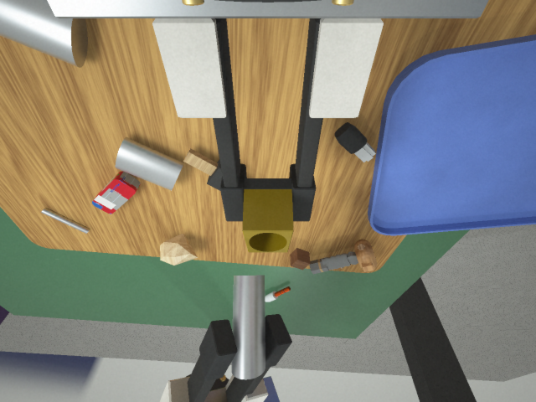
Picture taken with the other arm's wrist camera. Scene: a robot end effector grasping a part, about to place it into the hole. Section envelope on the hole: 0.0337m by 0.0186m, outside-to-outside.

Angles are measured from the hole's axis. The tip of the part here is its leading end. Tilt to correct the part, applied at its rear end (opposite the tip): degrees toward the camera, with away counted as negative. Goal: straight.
9.0°
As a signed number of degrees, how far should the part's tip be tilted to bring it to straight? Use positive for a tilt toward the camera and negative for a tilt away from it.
-9.0°
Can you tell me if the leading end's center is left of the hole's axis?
Yes
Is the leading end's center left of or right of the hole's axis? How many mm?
10 mm left
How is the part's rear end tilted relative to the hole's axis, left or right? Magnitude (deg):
1.1° right
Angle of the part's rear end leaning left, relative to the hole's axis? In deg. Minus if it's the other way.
-1.1
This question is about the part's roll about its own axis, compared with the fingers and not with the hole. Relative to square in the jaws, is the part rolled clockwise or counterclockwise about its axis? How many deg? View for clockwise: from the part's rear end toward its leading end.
31.7° counterclockwise
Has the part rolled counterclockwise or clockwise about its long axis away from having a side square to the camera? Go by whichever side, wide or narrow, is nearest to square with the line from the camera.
Counterclockwise
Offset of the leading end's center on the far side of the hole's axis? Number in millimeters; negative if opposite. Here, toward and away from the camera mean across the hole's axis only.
35
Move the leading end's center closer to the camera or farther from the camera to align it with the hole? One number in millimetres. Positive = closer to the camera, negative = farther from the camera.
35
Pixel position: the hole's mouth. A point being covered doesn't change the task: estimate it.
(268, 243)
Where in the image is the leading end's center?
(249, 275)
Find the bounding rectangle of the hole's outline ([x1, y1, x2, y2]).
[248, 232, 287, 251]
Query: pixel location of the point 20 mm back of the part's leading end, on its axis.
(249, 311)
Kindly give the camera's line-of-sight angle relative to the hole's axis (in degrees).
74.2
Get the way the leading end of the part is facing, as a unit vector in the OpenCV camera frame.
[-0.01, -0.96, 0.28]
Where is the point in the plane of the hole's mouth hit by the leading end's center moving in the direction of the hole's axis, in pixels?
(249, 259)
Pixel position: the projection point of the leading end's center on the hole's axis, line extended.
(268, 263)
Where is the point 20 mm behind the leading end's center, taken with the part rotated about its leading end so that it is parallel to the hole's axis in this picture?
(248, 311)
